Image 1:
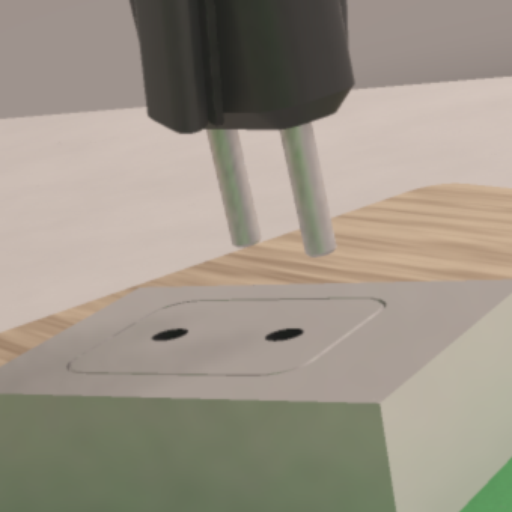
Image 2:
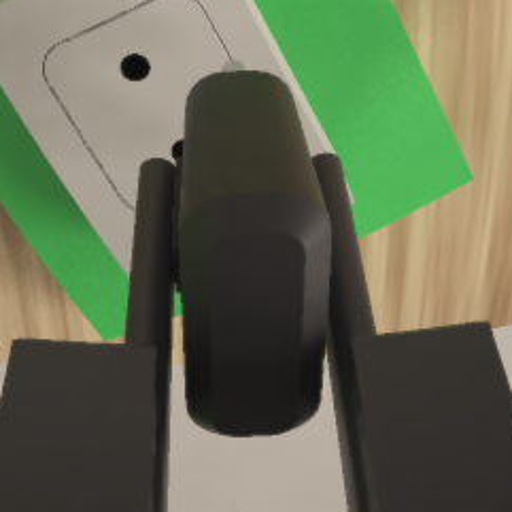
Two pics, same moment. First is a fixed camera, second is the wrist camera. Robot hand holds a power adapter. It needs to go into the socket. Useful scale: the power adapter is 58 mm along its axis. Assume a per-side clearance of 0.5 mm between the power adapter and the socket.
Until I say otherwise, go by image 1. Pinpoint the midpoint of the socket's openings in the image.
(225, 334)

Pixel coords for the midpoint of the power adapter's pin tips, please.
(283, 248)

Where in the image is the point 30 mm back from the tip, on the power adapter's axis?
(236, 29)

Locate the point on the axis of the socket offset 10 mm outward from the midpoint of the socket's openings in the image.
(212, 264)

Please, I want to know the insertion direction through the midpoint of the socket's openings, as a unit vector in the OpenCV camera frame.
[0.18, 0.89, 0.43]

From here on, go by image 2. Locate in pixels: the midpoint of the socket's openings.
(160, 110)

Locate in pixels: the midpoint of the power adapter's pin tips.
(234, 122)

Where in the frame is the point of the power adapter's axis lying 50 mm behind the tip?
(252, 302)

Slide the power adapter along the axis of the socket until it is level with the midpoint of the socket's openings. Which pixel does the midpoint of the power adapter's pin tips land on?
(231, 101)

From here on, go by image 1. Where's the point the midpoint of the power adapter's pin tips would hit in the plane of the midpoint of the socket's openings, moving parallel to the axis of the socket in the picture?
(293, 306)

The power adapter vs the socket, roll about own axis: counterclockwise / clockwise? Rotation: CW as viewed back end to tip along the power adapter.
clockwise

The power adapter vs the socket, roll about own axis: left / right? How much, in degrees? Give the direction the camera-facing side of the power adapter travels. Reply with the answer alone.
left, 26.1°

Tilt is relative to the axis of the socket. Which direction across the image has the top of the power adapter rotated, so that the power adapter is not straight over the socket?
Left

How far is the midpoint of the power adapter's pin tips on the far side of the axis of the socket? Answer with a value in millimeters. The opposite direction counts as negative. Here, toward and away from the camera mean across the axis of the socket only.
8

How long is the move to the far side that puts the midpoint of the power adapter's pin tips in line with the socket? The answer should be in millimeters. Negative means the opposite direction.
-8

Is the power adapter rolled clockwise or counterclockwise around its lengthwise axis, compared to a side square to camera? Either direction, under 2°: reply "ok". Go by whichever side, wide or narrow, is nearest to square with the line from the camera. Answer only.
counterclockwise

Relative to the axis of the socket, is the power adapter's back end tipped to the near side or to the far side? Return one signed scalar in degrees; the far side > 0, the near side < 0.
1.0

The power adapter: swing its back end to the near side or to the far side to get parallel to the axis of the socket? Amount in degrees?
near side, 1.0°

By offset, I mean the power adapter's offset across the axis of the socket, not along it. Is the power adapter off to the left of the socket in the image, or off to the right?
It's off to the right.
